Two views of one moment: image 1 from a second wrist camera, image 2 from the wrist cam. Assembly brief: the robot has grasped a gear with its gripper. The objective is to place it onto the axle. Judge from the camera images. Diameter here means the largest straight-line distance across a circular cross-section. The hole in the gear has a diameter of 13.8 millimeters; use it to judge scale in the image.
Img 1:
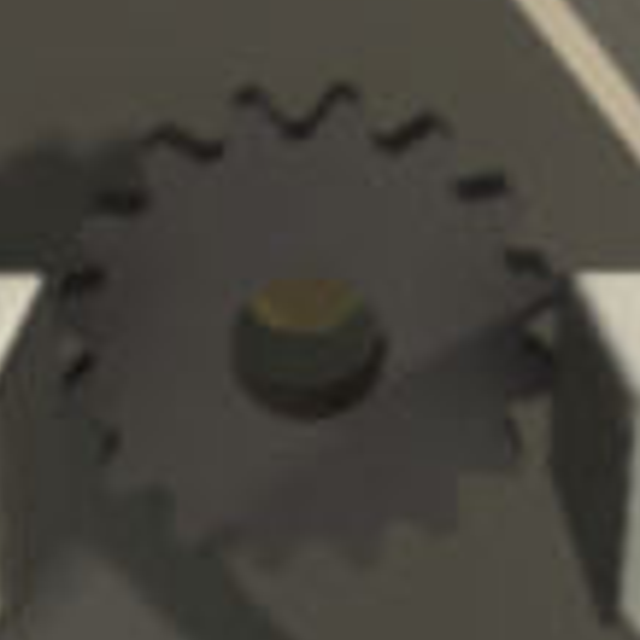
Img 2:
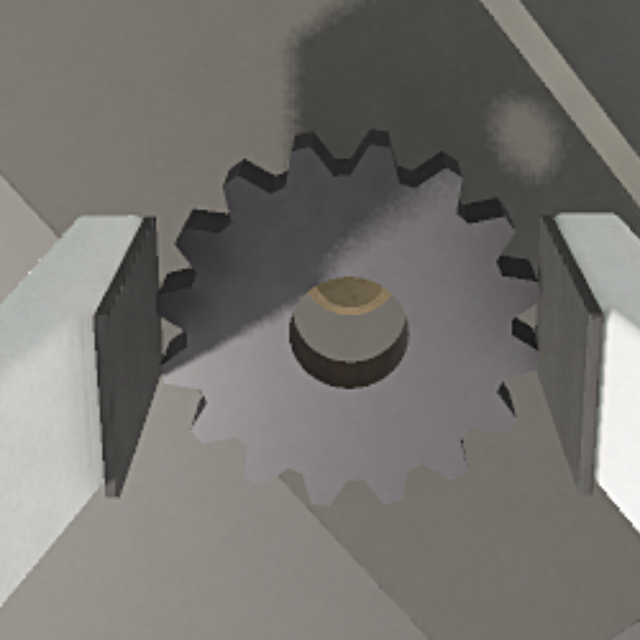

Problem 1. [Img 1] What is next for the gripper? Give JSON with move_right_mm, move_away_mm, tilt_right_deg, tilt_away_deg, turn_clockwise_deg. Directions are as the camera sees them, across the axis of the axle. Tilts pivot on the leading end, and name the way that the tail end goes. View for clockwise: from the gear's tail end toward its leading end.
{"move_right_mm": 0.0, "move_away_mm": 0.1, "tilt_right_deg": 0, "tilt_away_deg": 0, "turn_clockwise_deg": 0}
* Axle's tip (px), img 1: (305, 277)
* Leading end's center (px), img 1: (306, 318)
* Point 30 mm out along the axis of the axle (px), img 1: (307, 388)
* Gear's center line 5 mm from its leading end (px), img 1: (307, 337)
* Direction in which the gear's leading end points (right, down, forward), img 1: [-0.02, -0.32, 0.95]
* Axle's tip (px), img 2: (350, 273)
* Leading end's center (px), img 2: (349, 309)
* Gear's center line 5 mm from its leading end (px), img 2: (349, 324)
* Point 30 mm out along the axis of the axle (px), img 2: (349, 365)
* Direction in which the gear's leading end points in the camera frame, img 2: [0.01, -0.29, 0.96]
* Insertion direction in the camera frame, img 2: [0.00, -0.30, 0.95]
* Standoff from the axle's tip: 12.8 mm
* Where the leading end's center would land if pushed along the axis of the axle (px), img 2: (350, 273)
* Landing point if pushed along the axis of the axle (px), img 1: (305, 276)
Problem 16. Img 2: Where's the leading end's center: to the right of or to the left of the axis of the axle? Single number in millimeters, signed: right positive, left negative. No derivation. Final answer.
0.0
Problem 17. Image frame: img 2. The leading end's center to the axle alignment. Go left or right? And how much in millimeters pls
0.0 mm
